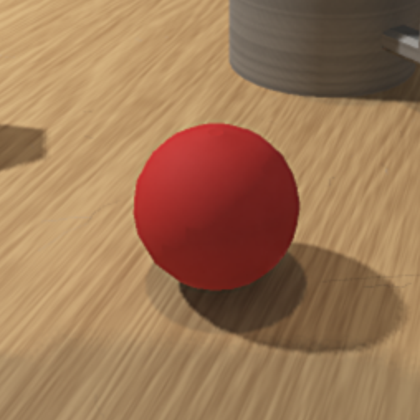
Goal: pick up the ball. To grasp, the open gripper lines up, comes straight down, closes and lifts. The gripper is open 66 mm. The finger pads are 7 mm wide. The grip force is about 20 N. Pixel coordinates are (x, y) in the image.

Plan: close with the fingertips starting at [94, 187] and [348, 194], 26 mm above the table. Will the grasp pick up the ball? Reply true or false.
true
